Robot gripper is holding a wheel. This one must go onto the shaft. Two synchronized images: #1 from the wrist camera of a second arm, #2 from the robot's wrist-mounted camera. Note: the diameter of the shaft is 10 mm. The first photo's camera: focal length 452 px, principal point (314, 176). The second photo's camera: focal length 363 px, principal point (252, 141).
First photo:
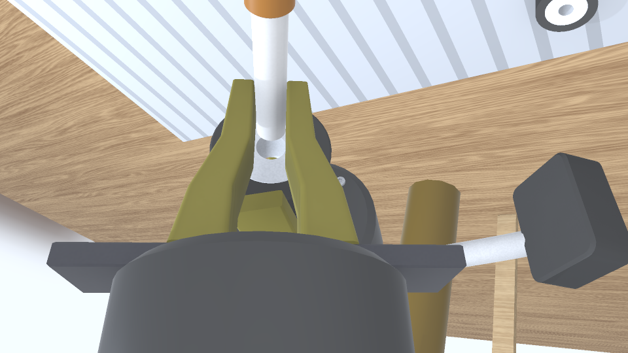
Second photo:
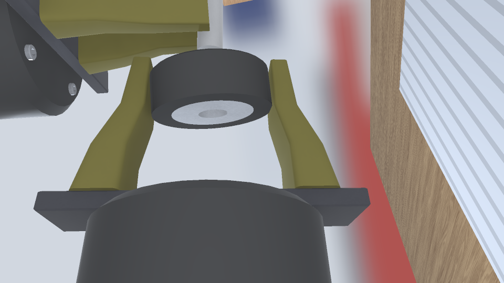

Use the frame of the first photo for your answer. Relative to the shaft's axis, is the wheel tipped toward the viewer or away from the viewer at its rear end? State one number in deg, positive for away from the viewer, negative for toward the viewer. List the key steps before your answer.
Leading end at (271, 146)
10 mm back along its center line: (271, 161)
If it were straight, that would be at (271, 163)
The difference has a component of 1.8 px away from the viewer
At about 2.09 px/mm, that's 1.8 / 2.09 = 0.9 mm
Its rear end leans asin(0.9 / 10) = 5° that way, so its leading end points toward the viewer
So: 5

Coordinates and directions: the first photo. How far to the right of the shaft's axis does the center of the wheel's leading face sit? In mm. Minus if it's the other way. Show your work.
Leading end at (271, 146), shaft at (271, 129)
Gap along the axis ≈ 9.5 mm
Pushed straight on, it lands at (270, 129)
Its miss has a component of 0.3 px to the left
Scale that way ≈ 2.88 px/mm
Offset = 0.3 / 2.88 = 0.1 mm
So: -0.1
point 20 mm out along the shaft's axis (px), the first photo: (271, 163)
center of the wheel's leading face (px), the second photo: (209, 74)
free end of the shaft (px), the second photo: (209, 51)
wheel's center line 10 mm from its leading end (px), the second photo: (211, 99)
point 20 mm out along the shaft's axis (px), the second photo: (209, 100)
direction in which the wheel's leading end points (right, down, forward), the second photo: [-0.10, -0.97, 0.20]
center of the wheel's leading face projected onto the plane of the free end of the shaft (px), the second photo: (209, 51)
